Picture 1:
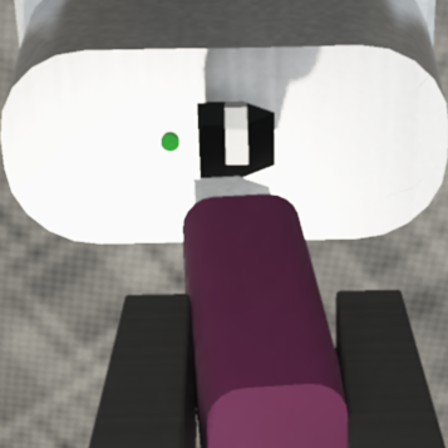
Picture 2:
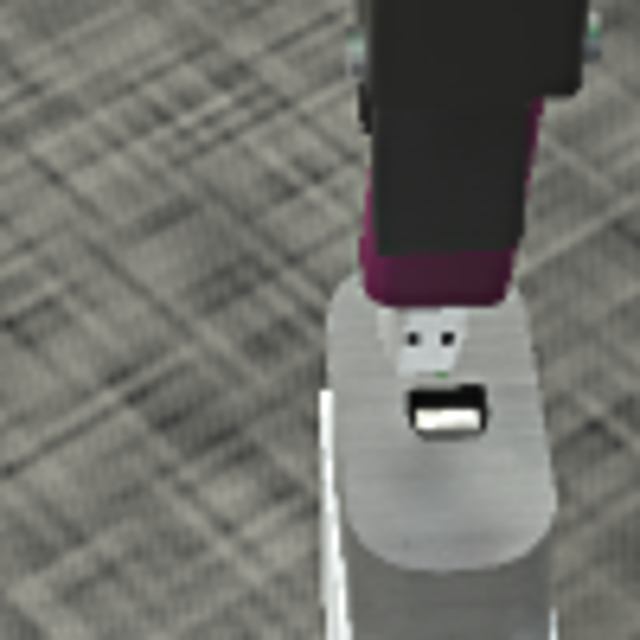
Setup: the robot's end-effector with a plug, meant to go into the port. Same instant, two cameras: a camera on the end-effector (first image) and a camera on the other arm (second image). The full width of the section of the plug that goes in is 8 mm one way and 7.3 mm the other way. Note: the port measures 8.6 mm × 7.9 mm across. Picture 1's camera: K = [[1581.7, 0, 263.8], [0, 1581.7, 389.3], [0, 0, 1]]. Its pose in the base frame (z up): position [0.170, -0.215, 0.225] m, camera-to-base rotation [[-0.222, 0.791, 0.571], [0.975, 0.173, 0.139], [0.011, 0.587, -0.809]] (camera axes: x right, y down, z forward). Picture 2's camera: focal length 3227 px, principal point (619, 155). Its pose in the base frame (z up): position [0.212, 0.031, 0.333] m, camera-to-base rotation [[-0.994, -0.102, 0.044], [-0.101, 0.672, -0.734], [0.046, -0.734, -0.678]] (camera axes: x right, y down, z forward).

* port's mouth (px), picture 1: (236, 140)
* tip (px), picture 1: (232, 213)
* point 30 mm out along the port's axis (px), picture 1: (235, 299)
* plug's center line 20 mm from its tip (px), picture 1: (249, 309)
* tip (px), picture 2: (421, 346)
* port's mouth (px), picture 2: (448, 413)
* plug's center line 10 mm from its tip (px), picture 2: (431, 284)
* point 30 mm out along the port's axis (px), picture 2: (451, 209)
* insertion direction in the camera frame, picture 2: [-0.05, 0.73, 0.68]
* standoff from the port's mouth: 10.0 mm
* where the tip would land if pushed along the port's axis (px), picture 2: (420, 412)
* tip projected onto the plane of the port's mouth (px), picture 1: (232, 165)
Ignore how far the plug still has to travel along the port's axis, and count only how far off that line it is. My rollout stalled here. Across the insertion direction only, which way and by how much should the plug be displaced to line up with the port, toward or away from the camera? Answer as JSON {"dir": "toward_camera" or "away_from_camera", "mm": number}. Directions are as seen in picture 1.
{"dir": "toward_camera", "mm": 2.9}
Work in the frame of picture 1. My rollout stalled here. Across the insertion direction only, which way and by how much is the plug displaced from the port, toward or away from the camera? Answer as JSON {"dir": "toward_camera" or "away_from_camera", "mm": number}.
{"dir": "away_from_camera", "mm": 2.9}
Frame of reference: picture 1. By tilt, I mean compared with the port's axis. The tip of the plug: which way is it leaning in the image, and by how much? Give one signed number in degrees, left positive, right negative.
4°
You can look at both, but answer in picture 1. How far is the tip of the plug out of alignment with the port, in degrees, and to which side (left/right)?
4 degrees, left
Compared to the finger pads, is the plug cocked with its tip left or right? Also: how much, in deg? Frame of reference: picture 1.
5° left
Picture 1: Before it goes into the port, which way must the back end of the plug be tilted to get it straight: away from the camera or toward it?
The back end must be tilted 5° away from the camera.
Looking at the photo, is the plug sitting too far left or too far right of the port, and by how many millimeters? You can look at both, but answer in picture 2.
Too far left, 2.9 mm
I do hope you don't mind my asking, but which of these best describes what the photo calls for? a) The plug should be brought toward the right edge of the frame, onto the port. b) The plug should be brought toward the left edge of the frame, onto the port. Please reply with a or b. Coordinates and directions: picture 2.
a
